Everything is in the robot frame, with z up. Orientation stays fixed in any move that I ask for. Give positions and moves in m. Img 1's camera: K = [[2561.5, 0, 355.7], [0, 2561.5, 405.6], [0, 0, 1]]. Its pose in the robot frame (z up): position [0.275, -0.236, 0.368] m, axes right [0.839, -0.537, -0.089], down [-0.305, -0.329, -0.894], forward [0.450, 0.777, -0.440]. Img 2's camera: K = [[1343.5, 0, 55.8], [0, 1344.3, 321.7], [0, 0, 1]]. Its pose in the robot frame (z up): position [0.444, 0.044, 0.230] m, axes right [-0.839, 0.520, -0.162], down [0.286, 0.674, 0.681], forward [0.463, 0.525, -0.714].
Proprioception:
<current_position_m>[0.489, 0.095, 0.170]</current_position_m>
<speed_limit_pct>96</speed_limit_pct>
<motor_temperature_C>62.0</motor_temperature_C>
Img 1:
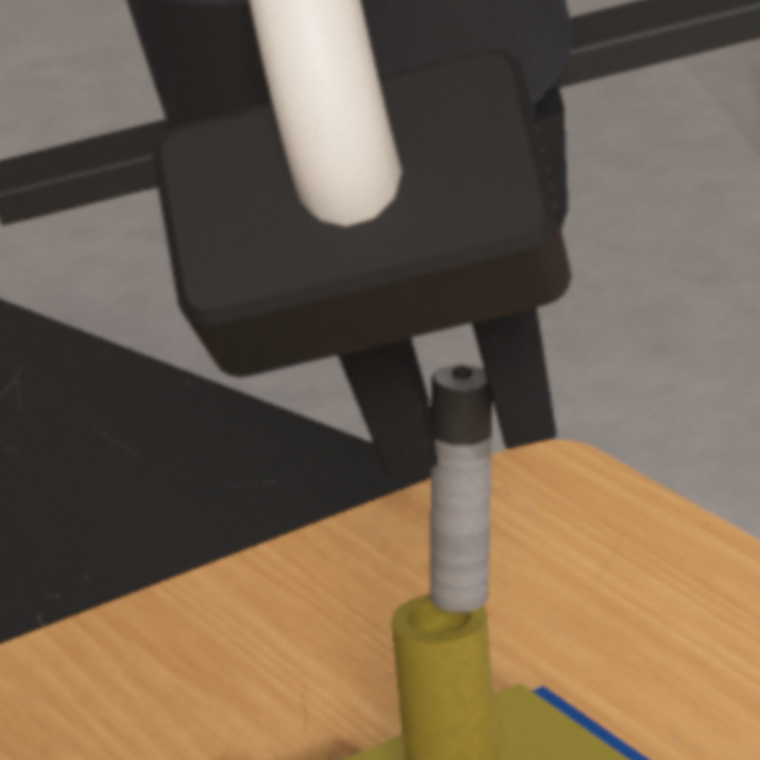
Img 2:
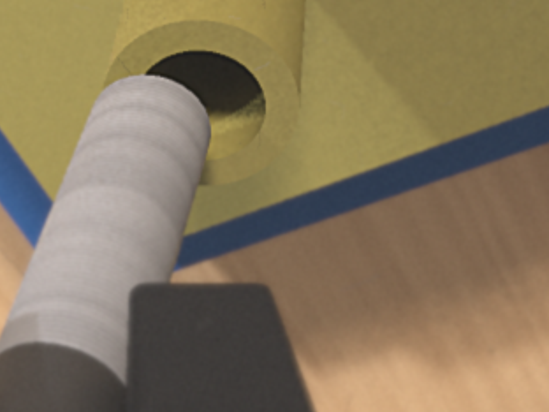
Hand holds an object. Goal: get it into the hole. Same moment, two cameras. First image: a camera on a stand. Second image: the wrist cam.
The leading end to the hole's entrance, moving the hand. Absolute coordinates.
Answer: [0.486, 0.097, 0.166]
